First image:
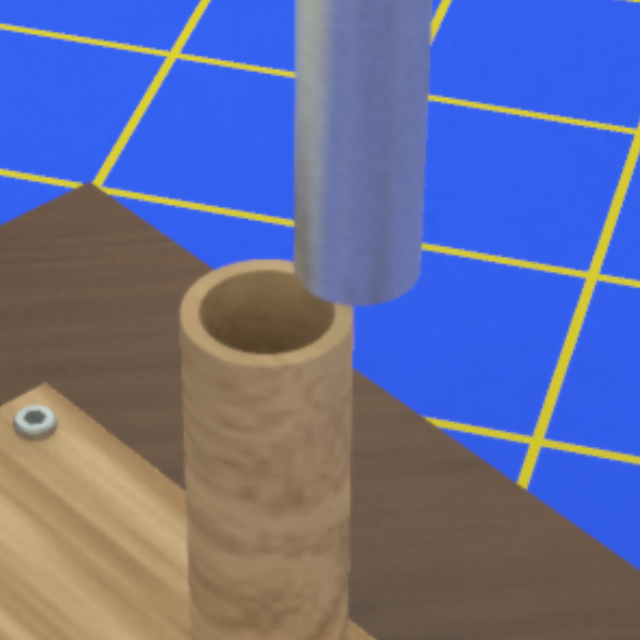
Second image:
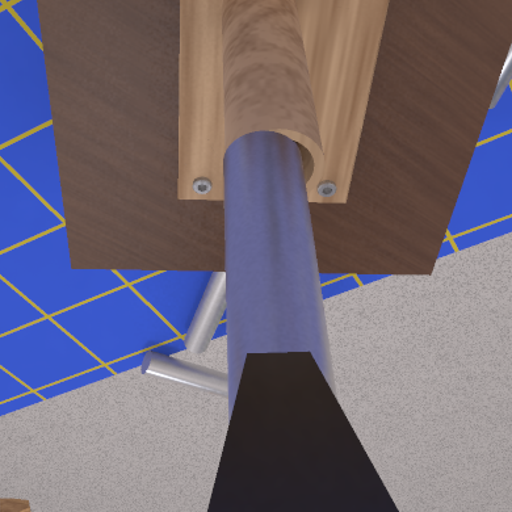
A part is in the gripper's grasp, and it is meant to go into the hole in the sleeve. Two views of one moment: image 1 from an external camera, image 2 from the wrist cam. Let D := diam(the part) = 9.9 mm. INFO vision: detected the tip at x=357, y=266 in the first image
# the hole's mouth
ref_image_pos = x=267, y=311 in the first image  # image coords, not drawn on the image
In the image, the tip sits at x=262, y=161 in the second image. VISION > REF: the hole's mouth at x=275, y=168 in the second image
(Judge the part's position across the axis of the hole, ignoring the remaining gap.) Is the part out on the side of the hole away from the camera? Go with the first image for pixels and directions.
No
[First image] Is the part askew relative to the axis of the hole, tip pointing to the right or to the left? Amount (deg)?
0°
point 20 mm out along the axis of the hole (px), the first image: x=265, y=103
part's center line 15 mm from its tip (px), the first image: x=361, y=105
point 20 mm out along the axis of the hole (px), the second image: x=286, y=278
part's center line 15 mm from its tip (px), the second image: x=269, y=250
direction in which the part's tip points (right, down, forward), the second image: [-0.03, -0.64, 0.77]
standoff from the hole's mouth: 7 mm
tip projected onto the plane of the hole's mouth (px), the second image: x=259, y=125
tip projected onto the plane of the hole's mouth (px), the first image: x=355, y=341
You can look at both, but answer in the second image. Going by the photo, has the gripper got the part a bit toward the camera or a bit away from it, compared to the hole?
A bit toward the camera, 8 mm.
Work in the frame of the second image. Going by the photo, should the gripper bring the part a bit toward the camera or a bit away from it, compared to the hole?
A bit away from the camera, 8 mm.
